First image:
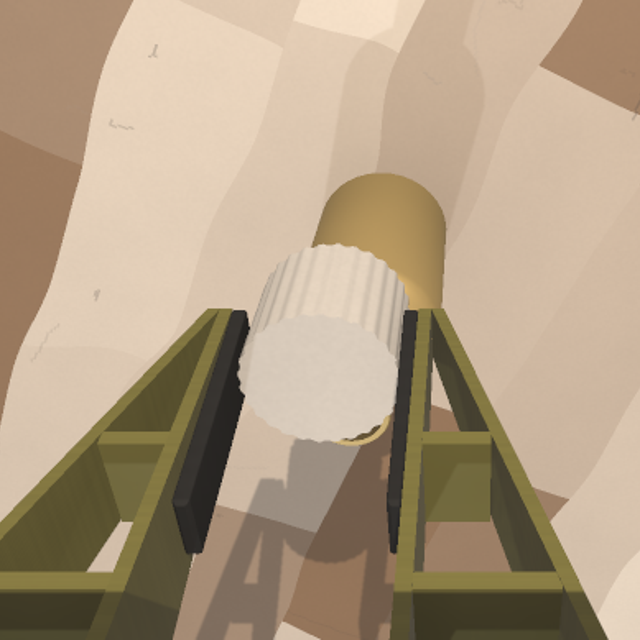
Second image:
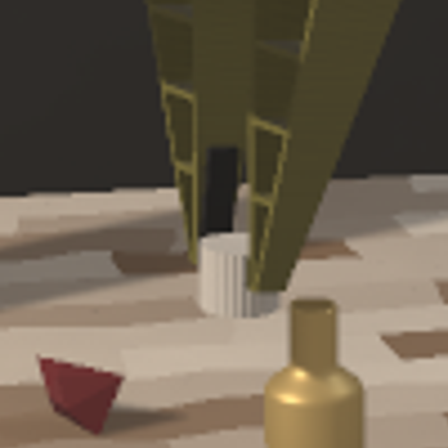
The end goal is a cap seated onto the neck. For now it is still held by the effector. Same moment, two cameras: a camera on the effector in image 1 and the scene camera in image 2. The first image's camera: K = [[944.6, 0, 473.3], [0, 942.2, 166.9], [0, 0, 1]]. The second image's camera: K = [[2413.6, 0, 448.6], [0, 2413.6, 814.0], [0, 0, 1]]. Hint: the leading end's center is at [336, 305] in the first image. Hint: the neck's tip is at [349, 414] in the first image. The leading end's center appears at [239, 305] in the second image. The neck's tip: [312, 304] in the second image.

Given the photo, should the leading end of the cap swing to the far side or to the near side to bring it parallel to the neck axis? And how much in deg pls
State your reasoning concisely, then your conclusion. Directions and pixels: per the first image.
If it were straight, the cap would be seen about 34° from end-on
It's seen about 37° from end-on
Its back end leans 37 - 34 = 3° to the far side, so its leading end points to the near side
Answer: Far side, 3°

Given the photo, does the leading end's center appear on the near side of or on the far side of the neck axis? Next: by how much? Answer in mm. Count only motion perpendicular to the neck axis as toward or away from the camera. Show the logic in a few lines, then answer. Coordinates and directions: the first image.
The first image: leading end at [336, 305], neck at [349, 414]
The second image: leading end at [239, 305], neck at [312, 304]
Let g be the gap along the axis, d the offset away from the first image's camera, and s the offset to the right in the first image
s ≈ -4.7 mm
In the first image it looks -13.2 mm out along the axis: 0.64 g + 0.77 d + 0.02 s = -13.2
In the second image it looks -0.2 mm out along the axis: 0.95 g + 0.12 d + 0.3 s = -0.2
Solving: g = 3.8 mm, d = -20.2 mm
Answer: Near side, 20.2 mm

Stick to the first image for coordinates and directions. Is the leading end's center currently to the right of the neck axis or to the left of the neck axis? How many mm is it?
Left, 4.7 mm
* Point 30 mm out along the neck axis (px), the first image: [317, 586]
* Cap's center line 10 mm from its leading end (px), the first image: [325, 354]
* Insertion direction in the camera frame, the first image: [0.00, -0.42, 0.91]
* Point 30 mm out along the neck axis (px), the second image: [310, 181]
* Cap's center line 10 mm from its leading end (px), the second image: [240, 264]
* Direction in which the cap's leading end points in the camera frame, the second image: [-0.05, 0.88, 0.48]
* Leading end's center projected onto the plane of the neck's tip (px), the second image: [240, 320]
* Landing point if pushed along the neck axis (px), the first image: [340, 290]

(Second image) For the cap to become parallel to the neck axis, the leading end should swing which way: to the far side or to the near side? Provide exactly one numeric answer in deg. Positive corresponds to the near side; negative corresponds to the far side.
-1
